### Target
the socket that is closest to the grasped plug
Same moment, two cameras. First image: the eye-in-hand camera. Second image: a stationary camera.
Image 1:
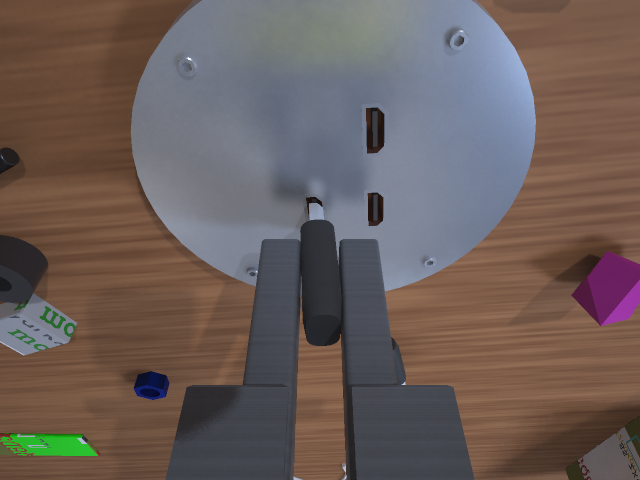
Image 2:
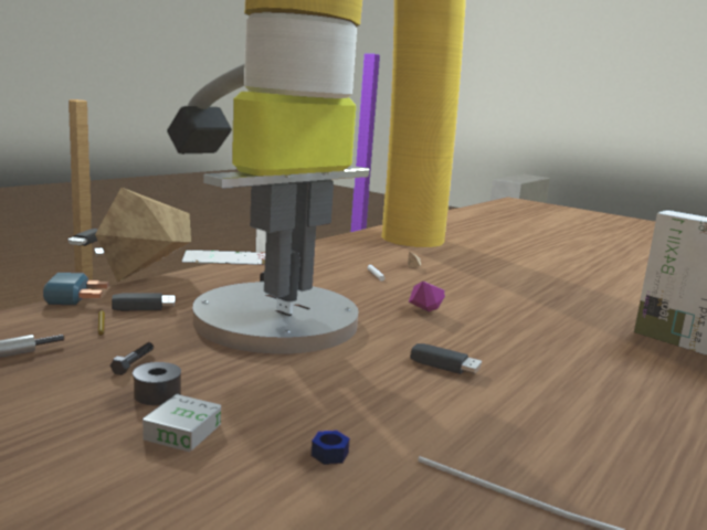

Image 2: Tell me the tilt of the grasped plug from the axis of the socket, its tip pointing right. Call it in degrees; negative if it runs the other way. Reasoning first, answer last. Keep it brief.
Tip at (285, 311)
10 mm back along its center line: (286, 297)
If it were straight, that would be at (285, 297)
The difference has a component of 0.3 px right
At about 1.44 px/mm, that's 0.3 / 1.44 = 0.2 mm
Its rear end leans asin(0.2 / 10) = 1° that way, so its tip points left
So: -1

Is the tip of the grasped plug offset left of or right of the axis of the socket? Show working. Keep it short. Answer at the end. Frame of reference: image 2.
Tip at (285, 311), socket at (284, 312)
Gap along the axis ≈ 1.6 mm
Pushed straight in, it lands at (285, 313)
Its miss has a component of 1.0 px right
Scale that way ≈ 1.43 px/mm
Offset = 1.0 / 1.43 = 0.7 mm
So: Right

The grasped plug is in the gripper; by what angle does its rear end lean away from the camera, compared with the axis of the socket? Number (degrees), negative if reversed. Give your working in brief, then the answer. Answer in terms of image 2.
If it were straight, the grasped plug would be seen about 70° from end-on
It's seen about 73° from end-on
Its rear end leans 73 - 70 = 3° away from the camera, so its tip points towards the camera
So: 3

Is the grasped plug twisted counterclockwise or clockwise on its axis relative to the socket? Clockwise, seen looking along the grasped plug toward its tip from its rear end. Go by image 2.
Clockwise

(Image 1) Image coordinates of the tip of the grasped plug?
(316, 219)

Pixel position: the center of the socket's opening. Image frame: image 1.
(315, 213)

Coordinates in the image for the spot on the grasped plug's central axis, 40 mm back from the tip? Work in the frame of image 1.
(322, 320)

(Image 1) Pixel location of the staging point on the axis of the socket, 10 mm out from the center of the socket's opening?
(315, 235)

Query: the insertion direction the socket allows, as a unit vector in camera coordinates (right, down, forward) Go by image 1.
[0.00, -0.71, 0.70]

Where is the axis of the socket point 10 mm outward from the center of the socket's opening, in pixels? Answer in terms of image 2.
(284, 299)

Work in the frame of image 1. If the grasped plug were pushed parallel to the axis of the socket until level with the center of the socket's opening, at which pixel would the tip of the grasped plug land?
(316, 216)

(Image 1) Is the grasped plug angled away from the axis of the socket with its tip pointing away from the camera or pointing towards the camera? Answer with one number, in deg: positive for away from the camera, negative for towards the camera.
1
